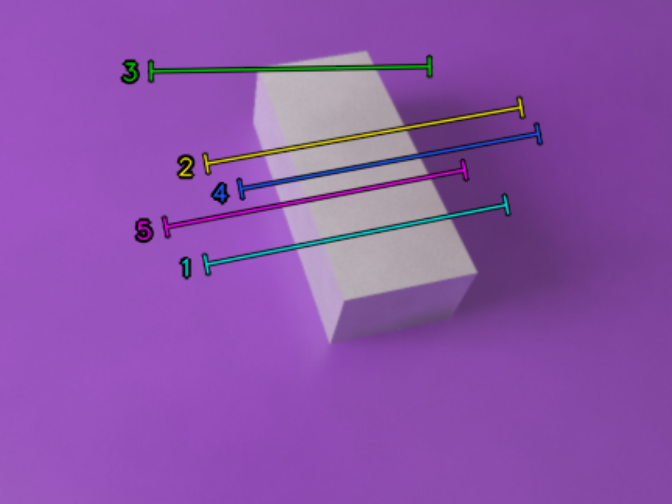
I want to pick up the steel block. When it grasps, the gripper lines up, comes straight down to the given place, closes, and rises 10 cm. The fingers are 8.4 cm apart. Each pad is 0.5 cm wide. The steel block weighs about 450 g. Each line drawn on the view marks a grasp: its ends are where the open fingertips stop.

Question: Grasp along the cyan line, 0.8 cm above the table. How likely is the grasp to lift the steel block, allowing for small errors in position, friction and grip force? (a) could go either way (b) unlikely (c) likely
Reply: c
